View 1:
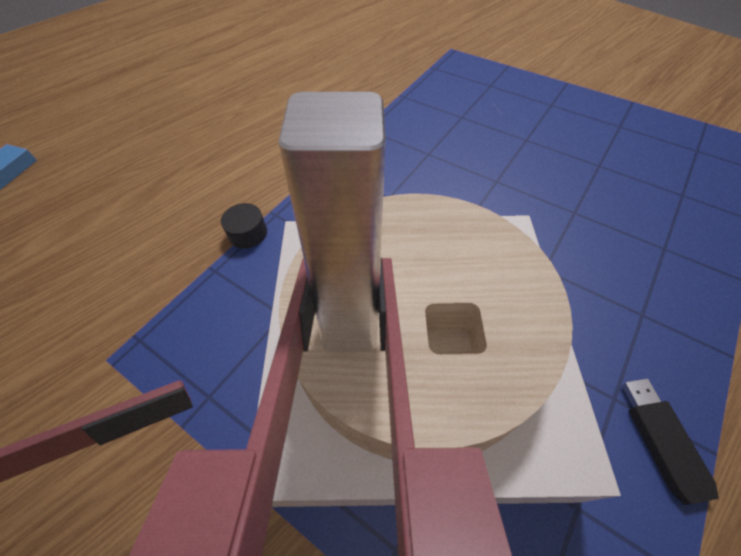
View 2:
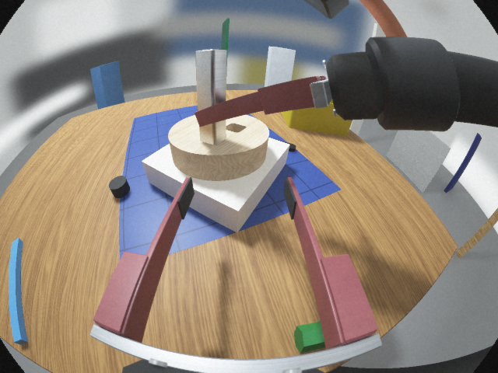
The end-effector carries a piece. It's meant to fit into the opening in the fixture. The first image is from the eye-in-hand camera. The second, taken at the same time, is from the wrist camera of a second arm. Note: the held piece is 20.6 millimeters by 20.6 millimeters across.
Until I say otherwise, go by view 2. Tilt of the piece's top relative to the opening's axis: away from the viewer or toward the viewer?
Away
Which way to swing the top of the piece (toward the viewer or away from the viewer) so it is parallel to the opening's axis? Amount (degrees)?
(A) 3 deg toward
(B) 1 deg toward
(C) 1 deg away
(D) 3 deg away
A
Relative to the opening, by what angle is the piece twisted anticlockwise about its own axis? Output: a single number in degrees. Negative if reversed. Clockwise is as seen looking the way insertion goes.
0
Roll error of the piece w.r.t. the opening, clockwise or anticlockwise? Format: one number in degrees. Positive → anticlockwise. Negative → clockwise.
0
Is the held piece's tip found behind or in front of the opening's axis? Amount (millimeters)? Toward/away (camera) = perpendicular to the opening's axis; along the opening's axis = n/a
In front, 33.3 mm
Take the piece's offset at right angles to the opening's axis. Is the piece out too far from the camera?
No
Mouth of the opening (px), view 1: [455, 327]
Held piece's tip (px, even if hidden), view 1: [349, 327]
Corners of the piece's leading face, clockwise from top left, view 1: [326, 305], [374, 305], [375, 350], [322, 350]
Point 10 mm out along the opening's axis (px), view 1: [459, 315]
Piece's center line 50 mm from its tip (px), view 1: [343, 239]
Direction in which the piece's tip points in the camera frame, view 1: [-0.01, 0.59, 0.81]
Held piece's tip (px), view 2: [213, 139]
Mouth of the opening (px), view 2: [234, 127]
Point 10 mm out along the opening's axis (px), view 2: [235, 119]
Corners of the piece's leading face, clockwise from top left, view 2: [199, 141], [211, 134], [226, 138], [215, 145]
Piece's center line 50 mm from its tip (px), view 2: [211, 90]
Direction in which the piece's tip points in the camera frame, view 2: [-0.05, 0.77, 0.64]
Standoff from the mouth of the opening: 2.0 mm
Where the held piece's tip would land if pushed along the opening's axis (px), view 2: [213, 141]
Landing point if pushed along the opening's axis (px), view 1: [350, 329]
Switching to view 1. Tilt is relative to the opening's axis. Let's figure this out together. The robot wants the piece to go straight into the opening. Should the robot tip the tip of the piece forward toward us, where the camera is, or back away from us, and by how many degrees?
Back away from us, 3 degrees.
